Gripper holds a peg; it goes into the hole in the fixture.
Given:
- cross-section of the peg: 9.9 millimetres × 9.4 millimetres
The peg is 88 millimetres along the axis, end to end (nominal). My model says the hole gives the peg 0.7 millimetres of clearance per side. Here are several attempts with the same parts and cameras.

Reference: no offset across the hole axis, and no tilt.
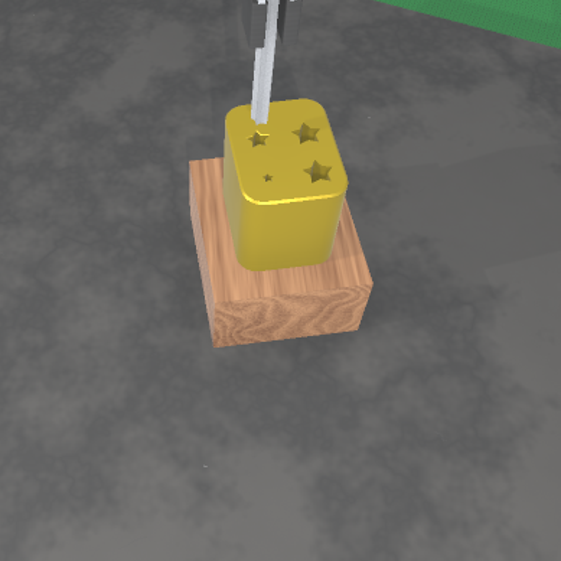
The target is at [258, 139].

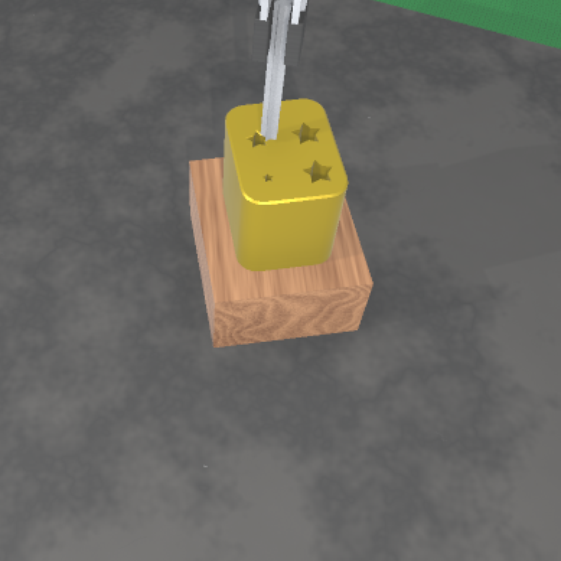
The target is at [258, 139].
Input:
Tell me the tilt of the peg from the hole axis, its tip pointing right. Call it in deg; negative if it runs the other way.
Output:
0
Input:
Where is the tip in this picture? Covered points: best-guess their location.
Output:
[269, 135]
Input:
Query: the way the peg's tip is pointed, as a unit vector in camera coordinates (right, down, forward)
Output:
[0.02, 0.62, 0.79]
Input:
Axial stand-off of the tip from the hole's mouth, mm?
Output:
3 mm

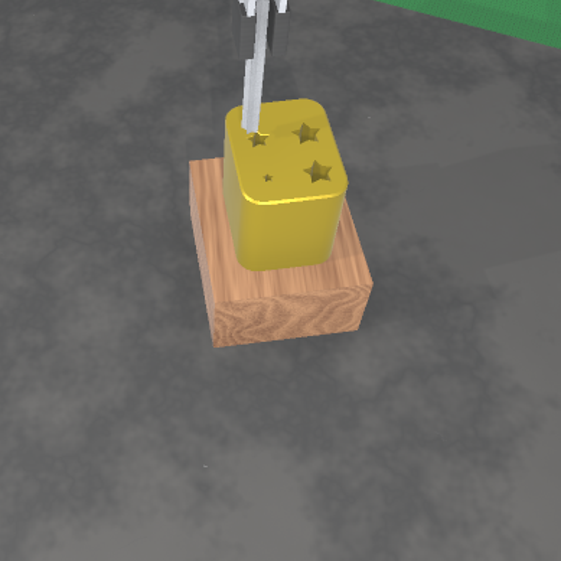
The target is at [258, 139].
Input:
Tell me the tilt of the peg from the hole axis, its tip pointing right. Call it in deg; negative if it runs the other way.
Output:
0
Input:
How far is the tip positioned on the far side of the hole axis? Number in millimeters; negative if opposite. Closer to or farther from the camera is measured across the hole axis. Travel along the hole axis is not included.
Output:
-1
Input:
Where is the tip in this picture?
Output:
[250, 128]
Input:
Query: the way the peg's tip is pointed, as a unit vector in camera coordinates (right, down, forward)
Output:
[0.03, 0.58, 0.81]
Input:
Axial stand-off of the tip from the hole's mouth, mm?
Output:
10 mm

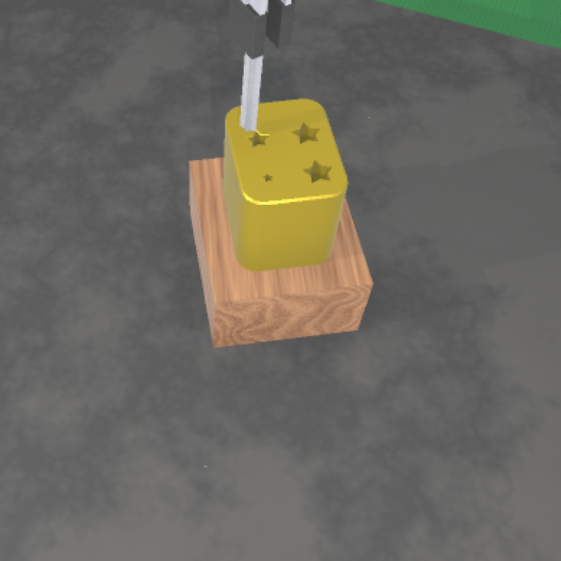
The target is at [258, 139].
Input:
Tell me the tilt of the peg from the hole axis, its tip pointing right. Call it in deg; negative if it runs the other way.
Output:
-1
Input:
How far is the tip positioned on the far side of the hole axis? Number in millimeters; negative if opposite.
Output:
4
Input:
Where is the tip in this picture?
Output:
[248, 126]
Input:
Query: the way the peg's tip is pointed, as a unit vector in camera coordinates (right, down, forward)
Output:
[0.02, 0.61, 0.79]
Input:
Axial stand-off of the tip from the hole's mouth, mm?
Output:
5 mm

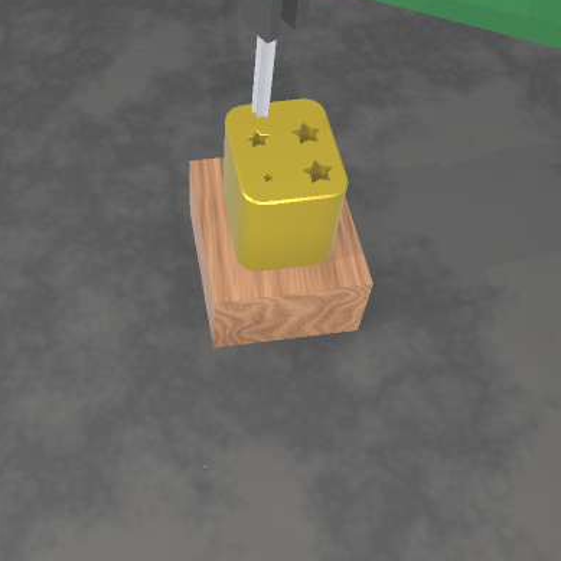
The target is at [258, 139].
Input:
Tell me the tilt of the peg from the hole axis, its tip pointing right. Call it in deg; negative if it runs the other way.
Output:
0
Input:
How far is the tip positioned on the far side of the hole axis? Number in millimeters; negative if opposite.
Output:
-1
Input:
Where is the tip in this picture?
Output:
[260, 112]
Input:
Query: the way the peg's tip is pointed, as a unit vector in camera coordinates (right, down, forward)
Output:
[0.03, 0.58, 0.82]
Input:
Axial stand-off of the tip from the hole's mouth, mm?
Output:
22 mm

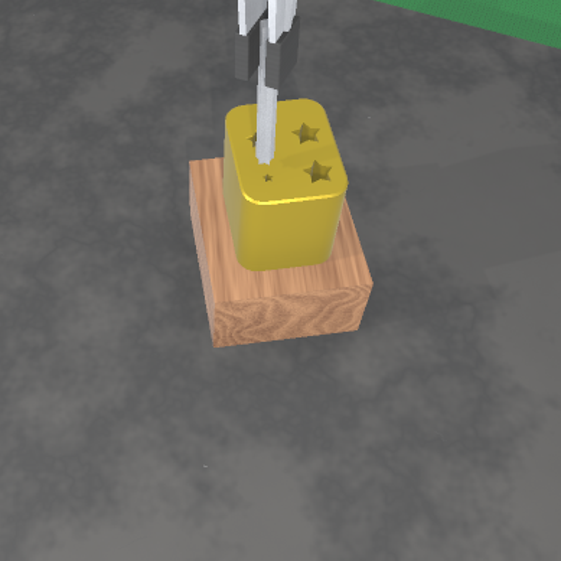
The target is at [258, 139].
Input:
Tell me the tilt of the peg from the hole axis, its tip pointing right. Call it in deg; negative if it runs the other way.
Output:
3
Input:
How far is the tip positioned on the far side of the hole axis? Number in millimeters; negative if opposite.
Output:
-22
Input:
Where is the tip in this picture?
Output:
[264, 159]
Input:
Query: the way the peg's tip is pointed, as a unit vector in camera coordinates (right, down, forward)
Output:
[0.07, 0.63, 0.77]
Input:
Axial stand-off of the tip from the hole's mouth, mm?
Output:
8 mm

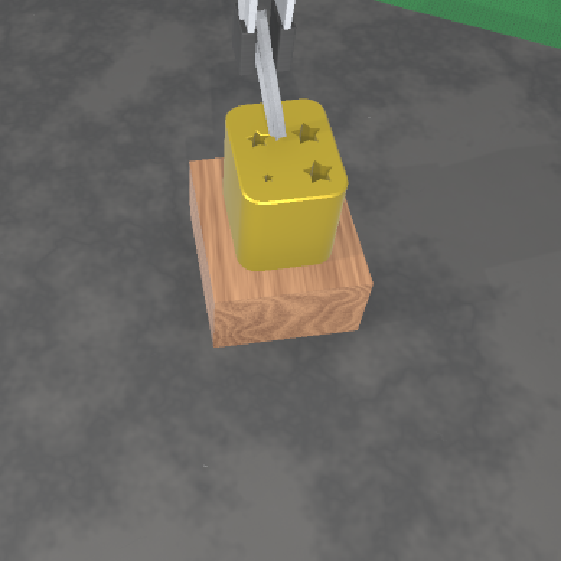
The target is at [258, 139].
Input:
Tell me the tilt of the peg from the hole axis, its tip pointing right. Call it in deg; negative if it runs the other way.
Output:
11
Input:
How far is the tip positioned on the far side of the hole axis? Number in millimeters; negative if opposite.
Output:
3
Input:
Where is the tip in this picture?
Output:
[278, 134]
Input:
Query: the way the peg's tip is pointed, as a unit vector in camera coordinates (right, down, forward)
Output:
[0.23, 0.53, 0.82]
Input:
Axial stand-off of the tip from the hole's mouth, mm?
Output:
3 mm

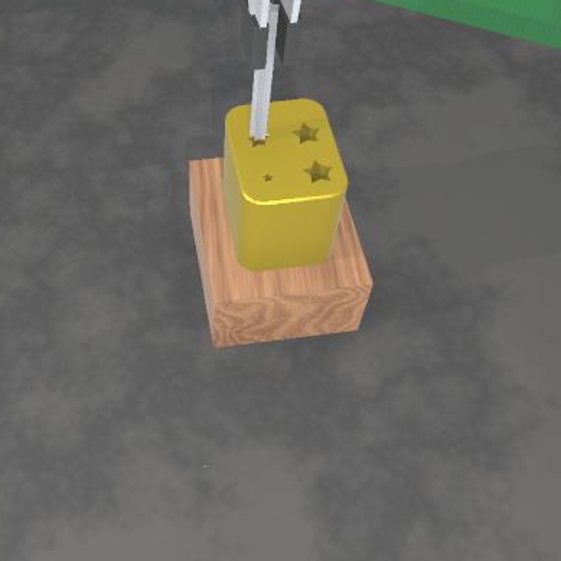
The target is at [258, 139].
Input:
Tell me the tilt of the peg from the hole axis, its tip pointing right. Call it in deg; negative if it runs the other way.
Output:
0
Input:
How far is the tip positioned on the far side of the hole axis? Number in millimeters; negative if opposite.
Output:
0
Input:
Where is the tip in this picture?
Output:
[258, 135]
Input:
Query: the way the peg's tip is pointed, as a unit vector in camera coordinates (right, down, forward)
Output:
[0.03, 0.58, 0.81]
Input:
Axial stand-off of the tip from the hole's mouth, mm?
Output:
3 mm
